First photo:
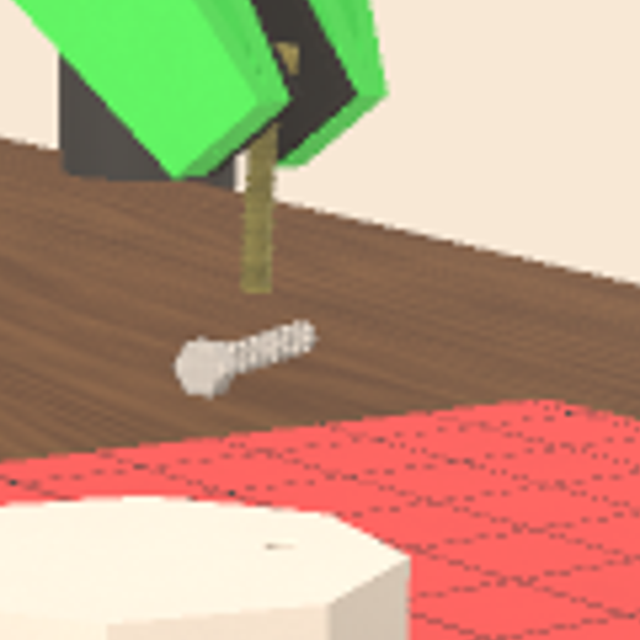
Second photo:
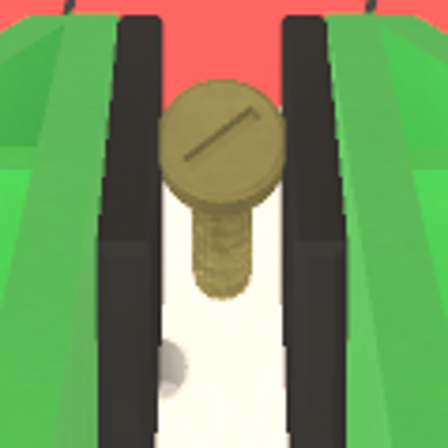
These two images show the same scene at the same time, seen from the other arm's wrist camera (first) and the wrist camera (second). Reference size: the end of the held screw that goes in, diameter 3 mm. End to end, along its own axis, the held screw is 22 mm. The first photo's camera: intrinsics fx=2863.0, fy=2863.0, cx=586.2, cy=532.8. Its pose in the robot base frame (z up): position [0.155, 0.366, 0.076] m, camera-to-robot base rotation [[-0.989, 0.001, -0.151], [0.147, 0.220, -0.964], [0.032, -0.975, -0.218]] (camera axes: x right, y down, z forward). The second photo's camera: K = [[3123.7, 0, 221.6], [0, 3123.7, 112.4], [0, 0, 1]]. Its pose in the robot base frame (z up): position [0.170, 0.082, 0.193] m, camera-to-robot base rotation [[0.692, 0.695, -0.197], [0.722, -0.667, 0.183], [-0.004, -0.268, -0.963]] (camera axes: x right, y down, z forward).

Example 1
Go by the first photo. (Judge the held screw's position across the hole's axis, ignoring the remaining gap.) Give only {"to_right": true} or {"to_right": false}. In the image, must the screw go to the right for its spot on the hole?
{"to_right": true}
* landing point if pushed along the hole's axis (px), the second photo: [223, 365]
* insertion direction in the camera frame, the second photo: [0.00, 0.27, 0.96]
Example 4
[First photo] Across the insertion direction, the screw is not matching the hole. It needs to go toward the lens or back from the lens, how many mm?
Back from the lens, 3 mm.
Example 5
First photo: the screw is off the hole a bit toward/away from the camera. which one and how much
toward, 3 mm
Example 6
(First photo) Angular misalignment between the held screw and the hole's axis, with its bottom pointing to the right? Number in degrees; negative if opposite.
-2
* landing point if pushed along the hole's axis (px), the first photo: [254, 551]
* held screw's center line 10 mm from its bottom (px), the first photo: [260, 180]
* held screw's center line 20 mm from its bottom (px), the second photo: [222, 153]
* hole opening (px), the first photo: [281, 545]
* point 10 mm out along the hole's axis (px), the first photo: [282, 440]
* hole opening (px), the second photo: [157, 366]
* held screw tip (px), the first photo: [255, 290]
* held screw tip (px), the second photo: [222, 273]
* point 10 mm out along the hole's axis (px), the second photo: [153, 332]
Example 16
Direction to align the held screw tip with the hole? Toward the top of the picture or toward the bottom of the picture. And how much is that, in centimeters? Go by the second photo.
0.0 cm
